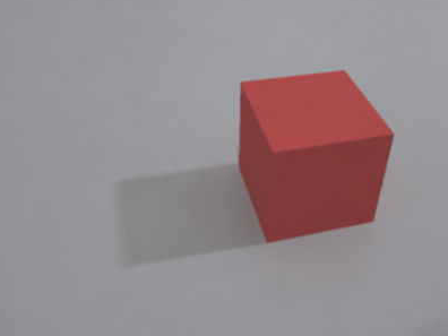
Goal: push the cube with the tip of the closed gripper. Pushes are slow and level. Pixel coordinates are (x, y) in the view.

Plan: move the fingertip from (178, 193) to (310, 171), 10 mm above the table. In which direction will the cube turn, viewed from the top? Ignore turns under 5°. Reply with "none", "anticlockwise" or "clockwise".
none
